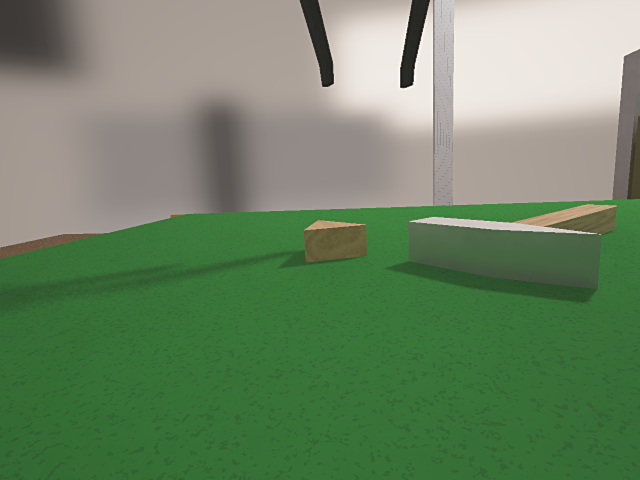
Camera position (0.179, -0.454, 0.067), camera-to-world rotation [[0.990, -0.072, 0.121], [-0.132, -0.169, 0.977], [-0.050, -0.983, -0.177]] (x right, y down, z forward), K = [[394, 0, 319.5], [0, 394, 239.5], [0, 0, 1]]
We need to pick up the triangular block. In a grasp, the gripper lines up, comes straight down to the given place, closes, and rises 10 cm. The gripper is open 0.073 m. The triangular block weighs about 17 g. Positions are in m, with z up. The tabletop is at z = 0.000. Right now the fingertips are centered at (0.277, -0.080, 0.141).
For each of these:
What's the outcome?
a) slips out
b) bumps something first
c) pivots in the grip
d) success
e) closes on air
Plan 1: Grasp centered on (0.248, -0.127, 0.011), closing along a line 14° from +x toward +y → b
